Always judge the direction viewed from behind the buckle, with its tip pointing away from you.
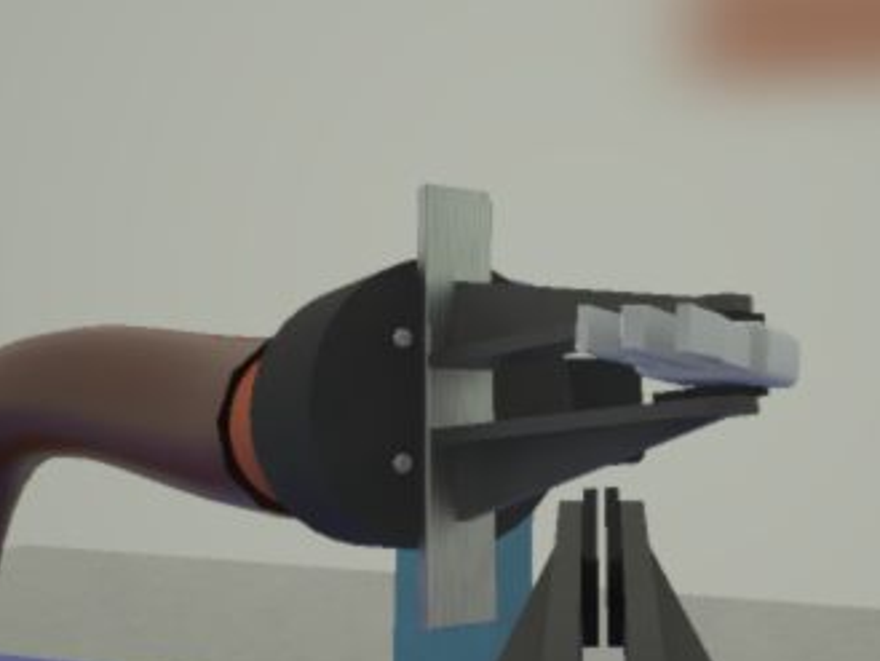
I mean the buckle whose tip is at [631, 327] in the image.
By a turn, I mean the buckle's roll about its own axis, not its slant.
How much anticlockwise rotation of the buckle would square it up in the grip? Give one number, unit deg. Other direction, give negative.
-5.1
